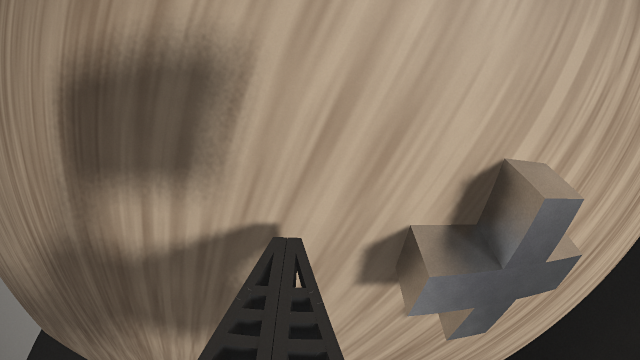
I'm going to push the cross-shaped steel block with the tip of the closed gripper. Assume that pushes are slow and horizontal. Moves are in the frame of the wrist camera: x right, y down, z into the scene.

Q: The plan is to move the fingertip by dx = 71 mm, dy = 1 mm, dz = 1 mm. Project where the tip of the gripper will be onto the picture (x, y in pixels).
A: (486, 240)

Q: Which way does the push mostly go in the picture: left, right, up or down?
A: right

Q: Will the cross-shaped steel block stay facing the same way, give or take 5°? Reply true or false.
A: false

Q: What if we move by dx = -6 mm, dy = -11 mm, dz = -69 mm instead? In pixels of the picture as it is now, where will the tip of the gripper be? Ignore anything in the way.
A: (95, 312)

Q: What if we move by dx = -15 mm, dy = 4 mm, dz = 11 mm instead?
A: (249, 249)

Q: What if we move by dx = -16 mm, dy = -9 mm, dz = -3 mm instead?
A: (236, 218)
